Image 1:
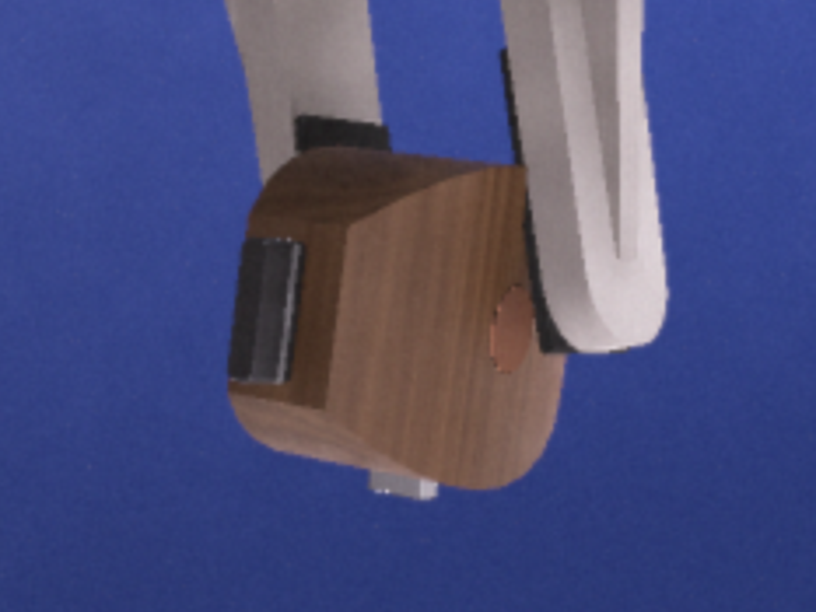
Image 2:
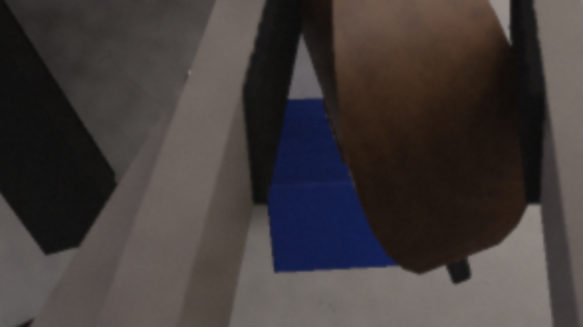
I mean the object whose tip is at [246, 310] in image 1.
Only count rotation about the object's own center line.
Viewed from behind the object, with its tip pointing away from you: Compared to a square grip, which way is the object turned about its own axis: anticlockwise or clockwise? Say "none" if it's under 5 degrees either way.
Anticlockwise
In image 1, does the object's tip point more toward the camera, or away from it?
Toward
